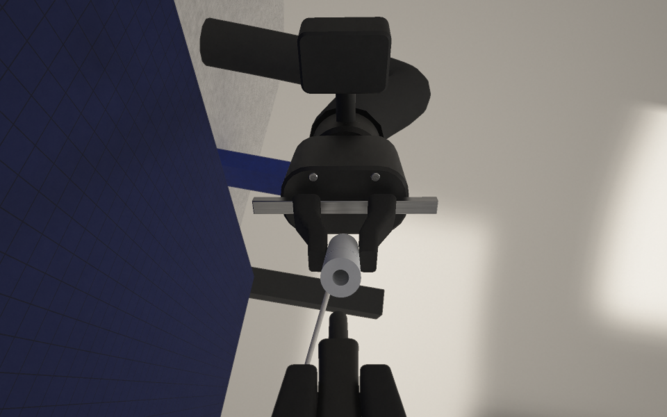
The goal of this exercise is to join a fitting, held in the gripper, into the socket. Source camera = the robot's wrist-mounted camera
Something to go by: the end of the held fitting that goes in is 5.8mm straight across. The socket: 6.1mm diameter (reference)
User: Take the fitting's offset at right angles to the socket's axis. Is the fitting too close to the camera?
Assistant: No.
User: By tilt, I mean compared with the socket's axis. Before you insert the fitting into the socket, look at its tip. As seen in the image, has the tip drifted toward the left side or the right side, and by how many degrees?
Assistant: The left side, 2.9 degrees
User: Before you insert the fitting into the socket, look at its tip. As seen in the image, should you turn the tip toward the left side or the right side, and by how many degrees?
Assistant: The right side, 2.9 degrees
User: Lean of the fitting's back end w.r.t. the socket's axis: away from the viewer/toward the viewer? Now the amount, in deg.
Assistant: 10.4° away
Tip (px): (338, 318)
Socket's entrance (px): (340, 277)
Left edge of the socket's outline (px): (332, 276)
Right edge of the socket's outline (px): (348, 278)
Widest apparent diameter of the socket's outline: 17 px
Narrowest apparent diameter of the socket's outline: 16 px
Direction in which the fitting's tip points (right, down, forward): [0.01, -0.30, 0.95]
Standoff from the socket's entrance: 20.0 mm
